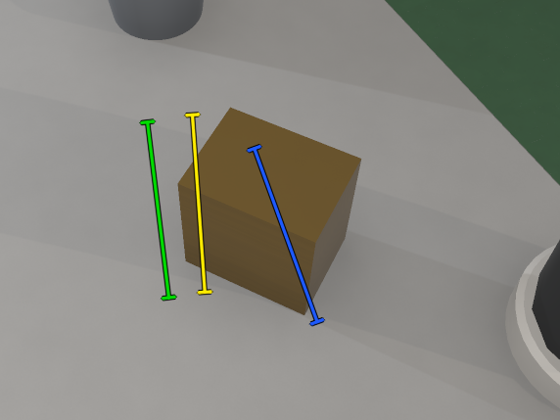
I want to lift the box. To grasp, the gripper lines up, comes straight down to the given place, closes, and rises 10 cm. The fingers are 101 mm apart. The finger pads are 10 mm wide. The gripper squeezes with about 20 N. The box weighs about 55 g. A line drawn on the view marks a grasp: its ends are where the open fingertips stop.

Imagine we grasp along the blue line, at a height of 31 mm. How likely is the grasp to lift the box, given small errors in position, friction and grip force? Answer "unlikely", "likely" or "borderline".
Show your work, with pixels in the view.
Open fingertips: (254, 148) and (317, 321)
Way in: clear.
The fingers overlap it by 36 mm from their tips.
Width at the pads: 71 mm
Once gripped, the pads press on it about 10° from head-on.
Weight: about 55 g
Center of mass: (268, 213), 7 mm horizontally from the middle of where it's gripped
The pads can hold that.
Answer: likely
